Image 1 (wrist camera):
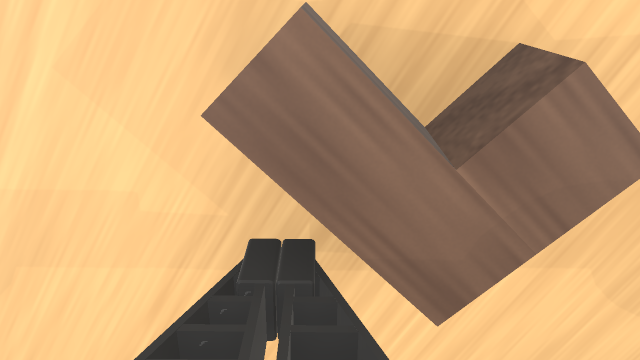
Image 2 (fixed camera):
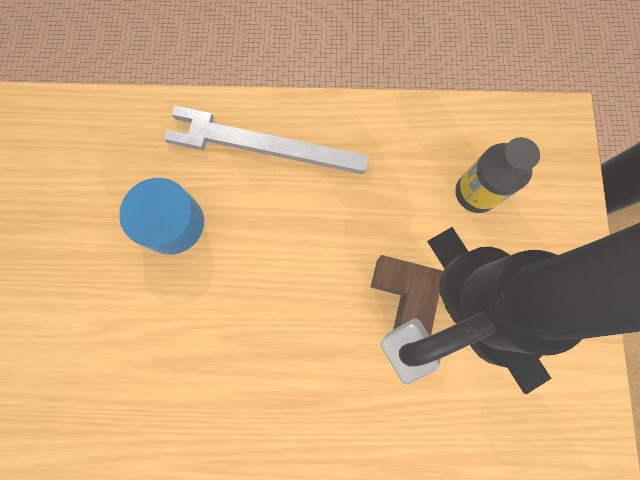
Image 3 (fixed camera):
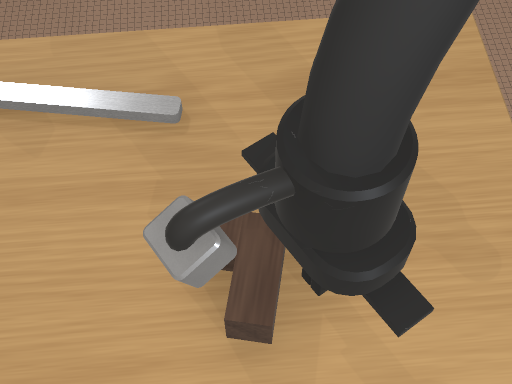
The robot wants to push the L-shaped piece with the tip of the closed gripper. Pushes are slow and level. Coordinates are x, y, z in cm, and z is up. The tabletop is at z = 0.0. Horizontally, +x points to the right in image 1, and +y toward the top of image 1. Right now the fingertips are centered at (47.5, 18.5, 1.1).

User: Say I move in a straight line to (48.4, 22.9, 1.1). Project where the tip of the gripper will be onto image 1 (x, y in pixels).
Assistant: (314, 111)

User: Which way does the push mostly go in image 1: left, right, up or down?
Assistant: up

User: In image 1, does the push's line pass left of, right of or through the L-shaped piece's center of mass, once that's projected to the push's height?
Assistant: Left of it

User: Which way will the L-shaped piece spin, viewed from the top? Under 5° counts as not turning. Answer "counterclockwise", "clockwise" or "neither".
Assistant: clockwise
